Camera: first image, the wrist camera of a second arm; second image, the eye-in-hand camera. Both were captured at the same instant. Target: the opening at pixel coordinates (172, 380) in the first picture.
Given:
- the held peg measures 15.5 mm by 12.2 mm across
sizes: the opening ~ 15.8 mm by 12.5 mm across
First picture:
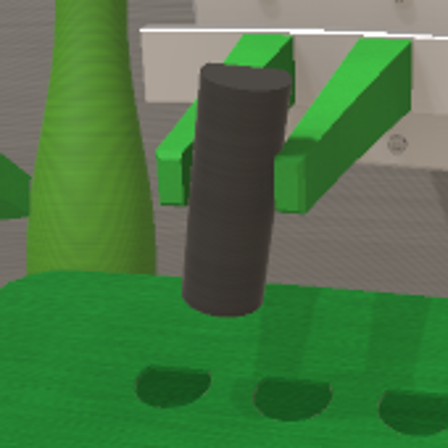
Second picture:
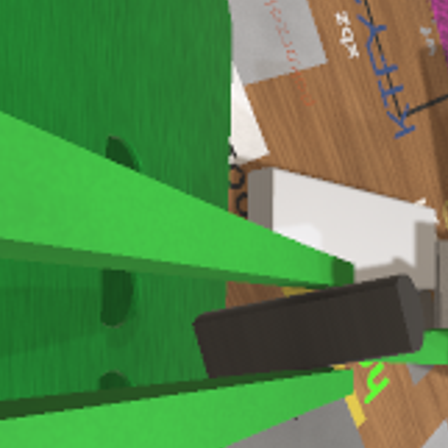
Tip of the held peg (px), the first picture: (222, 295)
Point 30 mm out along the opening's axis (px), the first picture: (148, 261)
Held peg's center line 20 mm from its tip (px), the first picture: (232, 200)
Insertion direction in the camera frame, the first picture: [0.12, 0.70, 0.70]
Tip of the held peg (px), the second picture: (213, 348)
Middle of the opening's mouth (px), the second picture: (113, 408)
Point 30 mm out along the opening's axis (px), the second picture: (249, 411)
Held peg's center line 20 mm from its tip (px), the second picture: (299, 332)
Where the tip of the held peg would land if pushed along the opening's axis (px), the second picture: (112, 346)
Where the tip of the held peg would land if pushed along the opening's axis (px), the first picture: (235, 383)
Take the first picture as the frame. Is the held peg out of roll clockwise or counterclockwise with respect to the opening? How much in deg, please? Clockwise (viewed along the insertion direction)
14 degrees counterclockwise
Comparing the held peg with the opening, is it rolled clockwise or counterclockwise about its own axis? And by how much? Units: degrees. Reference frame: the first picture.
14 degrees counterclockwise
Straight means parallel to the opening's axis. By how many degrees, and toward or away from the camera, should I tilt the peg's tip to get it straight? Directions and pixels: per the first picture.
4 degrees, away from the camera.
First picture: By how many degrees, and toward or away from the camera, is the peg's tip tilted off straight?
4 degrees, toward the camera.
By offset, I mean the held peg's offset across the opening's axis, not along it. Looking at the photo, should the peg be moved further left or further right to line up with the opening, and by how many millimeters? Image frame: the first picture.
Further left, 12.5 mm
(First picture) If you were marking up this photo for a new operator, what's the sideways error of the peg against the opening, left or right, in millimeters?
Right, 12.5 mm
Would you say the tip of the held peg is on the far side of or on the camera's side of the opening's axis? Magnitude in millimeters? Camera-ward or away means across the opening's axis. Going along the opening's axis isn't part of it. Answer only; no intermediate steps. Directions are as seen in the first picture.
4.2 mm to the camera's side
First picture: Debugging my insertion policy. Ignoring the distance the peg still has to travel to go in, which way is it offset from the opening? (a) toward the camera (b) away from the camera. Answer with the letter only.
a
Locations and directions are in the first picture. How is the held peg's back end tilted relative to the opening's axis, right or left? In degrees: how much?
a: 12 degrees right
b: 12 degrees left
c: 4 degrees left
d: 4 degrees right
a
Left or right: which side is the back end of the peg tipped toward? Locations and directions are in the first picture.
Right
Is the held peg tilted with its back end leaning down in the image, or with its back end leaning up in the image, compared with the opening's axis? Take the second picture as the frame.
Up
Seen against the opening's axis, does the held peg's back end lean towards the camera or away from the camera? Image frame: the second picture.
Towards
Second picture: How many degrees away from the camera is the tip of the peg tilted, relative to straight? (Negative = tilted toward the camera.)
9°
